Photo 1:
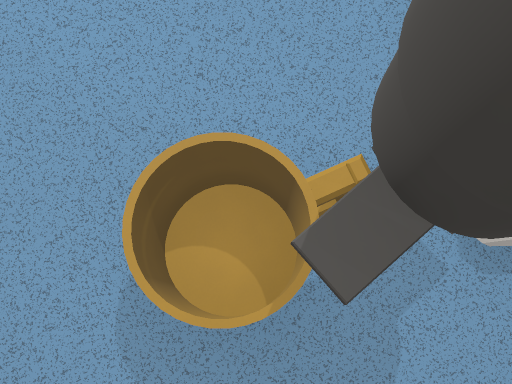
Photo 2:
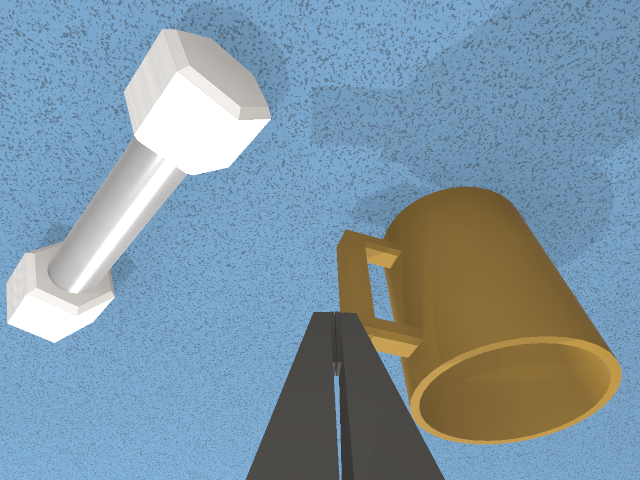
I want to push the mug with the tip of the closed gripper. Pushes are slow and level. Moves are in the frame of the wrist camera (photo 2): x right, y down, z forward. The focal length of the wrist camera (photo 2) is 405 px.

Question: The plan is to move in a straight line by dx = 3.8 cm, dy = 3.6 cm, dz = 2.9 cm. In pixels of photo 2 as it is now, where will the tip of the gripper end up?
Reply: [426, 393]

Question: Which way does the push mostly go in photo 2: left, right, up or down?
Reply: right

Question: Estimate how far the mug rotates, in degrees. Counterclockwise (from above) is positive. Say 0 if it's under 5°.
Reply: 22
